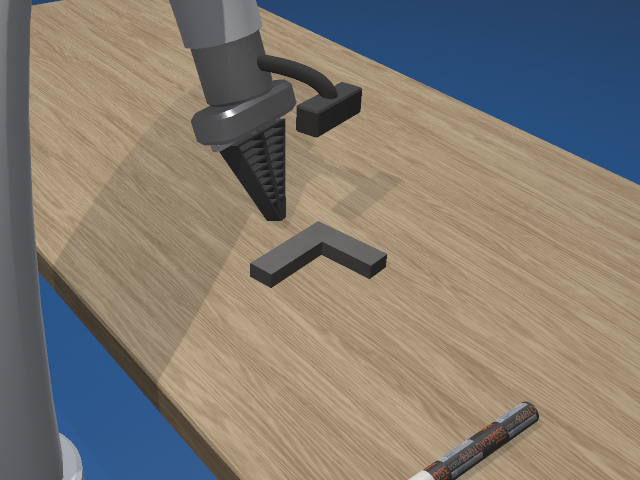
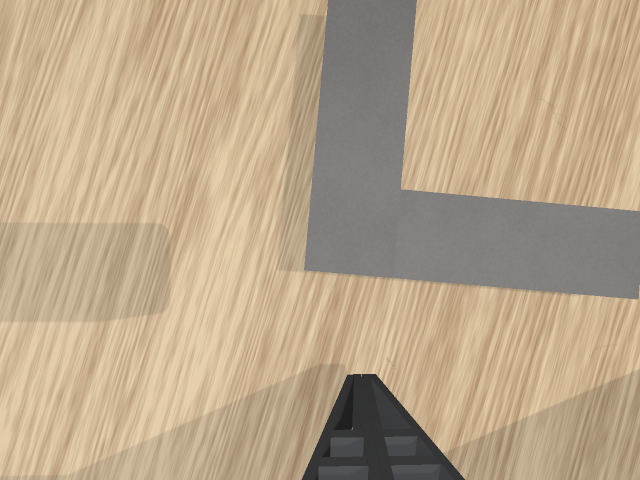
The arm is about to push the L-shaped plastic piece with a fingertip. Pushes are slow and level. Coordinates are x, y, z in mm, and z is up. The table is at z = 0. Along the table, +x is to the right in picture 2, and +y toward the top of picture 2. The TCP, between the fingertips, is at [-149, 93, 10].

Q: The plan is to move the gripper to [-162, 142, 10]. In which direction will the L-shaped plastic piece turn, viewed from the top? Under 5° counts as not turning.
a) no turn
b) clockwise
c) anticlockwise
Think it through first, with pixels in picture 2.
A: The push goes from [360, 399] to [314, 220].
In picture 2, it goes mostly up.
The center of mass is at [426, 187].
The push's line passes left of the center of mass.
Pushing up, left of the center of mass, turns it clockwise.
Answer: b

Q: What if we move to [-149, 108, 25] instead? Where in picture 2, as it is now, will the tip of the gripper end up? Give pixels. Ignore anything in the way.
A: [368, 360]

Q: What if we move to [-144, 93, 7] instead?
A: [378, 392]

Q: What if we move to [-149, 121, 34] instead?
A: [374, 314]
